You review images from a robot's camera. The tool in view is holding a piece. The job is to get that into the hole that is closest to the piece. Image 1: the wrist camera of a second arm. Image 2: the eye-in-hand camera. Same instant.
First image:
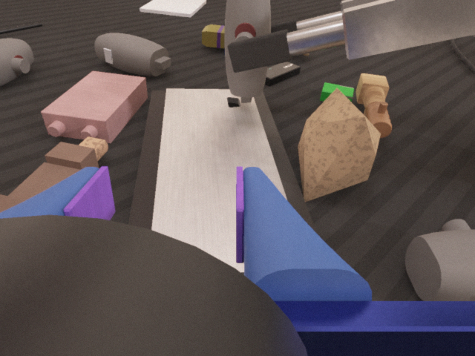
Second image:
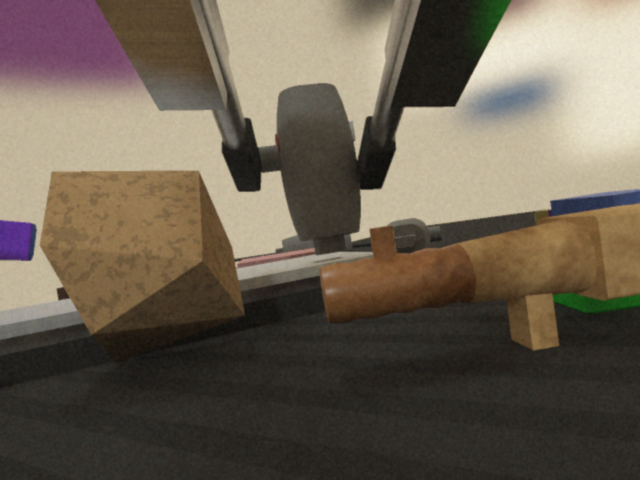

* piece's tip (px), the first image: (246, 99)
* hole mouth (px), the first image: (233, 102)
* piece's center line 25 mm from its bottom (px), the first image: (247, 61)
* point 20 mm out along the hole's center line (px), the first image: (235, 73)
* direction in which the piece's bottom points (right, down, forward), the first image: [0.00, 0.79, 0.62]
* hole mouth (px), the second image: (328, 259)
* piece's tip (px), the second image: (332, 253)
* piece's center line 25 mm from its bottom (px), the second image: (322, 193)
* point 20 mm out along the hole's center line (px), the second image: (321, 213)
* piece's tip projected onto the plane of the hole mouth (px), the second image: (333, 260)
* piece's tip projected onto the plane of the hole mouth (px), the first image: (246, 103)
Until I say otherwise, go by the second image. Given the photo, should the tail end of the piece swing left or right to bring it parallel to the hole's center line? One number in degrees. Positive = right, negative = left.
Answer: 0
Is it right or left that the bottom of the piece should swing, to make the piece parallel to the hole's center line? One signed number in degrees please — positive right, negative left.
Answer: 0
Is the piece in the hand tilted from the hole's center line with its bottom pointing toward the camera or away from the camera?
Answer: toward
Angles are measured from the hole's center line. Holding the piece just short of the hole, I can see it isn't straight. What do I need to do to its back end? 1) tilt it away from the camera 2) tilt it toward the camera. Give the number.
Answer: 2
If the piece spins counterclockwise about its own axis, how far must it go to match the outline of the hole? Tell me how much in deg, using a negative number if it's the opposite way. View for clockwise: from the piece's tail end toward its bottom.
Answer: 13
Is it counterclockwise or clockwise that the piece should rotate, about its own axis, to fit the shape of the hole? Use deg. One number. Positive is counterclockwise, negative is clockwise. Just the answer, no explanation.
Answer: 13
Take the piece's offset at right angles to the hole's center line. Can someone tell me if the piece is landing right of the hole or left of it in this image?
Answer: It's landing right of it.
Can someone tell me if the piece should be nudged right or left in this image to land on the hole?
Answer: It should be nudged left.
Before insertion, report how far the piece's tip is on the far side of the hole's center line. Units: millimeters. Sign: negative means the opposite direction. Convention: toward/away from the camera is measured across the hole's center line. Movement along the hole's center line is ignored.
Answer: -8.2
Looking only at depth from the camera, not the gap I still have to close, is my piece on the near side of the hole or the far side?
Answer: It's on the near side.
